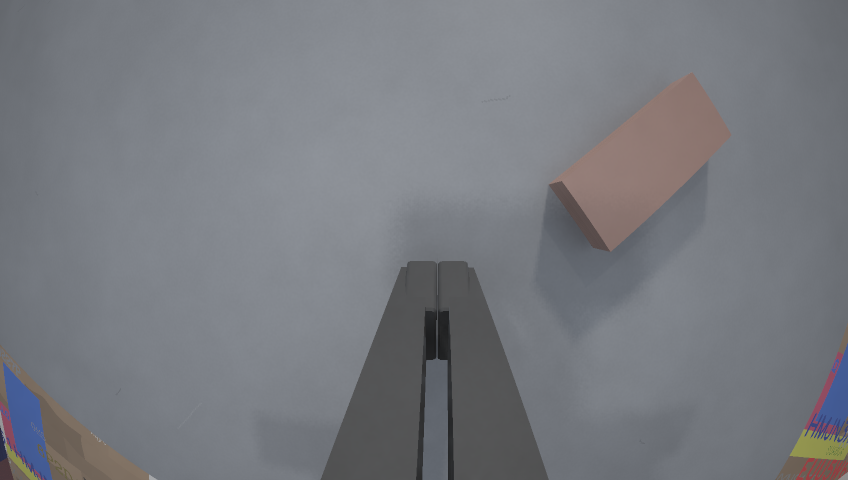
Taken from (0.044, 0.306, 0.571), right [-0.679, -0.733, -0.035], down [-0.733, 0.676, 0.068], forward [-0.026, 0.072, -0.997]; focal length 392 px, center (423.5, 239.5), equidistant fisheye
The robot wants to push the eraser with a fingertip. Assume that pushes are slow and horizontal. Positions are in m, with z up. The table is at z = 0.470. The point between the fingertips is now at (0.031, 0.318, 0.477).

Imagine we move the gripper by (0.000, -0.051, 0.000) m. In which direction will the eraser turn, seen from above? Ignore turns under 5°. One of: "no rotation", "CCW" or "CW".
CW
